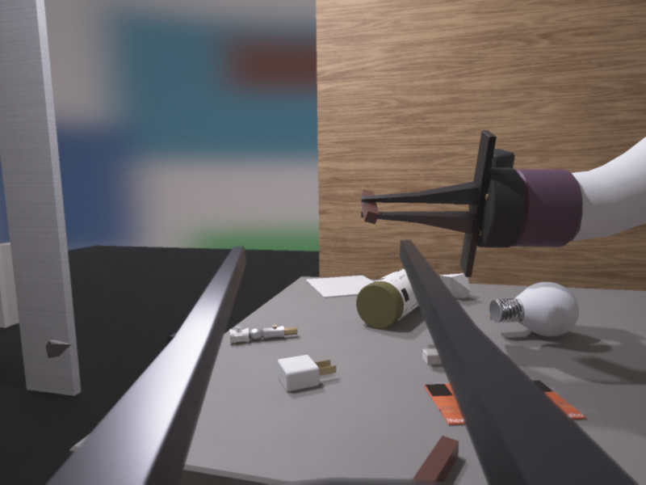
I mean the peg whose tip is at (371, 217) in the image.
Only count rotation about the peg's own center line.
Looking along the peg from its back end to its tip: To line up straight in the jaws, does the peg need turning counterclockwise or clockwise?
clockwise
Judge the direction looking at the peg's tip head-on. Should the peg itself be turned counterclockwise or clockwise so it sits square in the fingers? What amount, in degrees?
17.0° counterclockwise
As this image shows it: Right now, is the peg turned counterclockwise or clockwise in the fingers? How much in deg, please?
17.0° clockwise
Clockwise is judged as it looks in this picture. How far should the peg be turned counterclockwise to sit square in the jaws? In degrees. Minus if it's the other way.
17.0
